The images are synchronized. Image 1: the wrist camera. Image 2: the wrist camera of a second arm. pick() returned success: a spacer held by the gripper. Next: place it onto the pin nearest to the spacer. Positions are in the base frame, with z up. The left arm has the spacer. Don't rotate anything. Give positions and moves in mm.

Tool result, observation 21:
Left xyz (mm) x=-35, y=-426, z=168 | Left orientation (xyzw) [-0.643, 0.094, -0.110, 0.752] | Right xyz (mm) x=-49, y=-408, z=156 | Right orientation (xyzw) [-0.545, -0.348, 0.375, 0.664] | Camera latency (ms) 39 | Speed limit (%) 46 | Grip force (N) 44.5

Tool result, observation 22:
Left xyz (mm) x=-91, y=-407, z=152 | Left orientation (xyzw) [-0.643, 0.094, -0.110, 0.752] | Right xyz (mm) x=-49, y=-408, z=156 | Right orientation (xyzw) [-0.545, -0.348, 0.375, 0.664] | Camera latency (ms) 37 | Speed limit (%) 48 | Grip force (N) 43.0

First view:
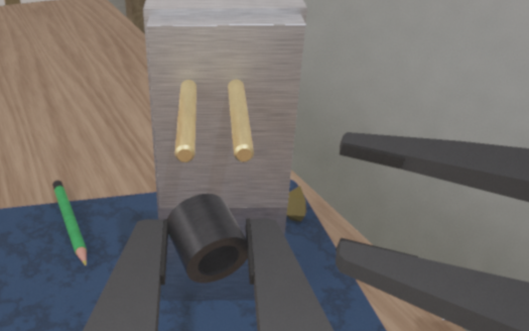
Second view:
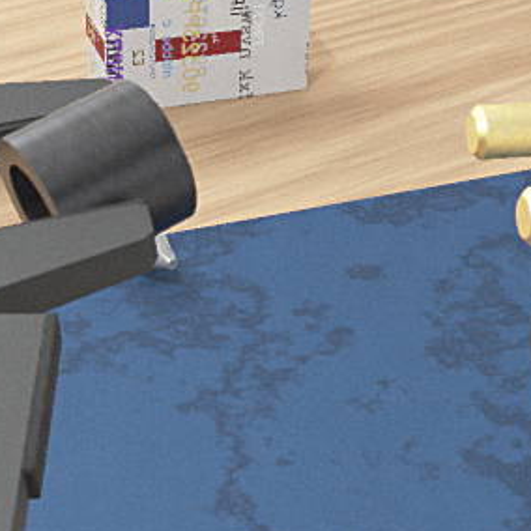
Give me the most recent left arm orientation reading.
[-0.643, 0.094, -0.110, 0.752]

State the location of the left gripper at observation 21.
x=-35, y=-426, z=168

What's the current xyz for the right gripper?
x=-49, y=-408, z=156
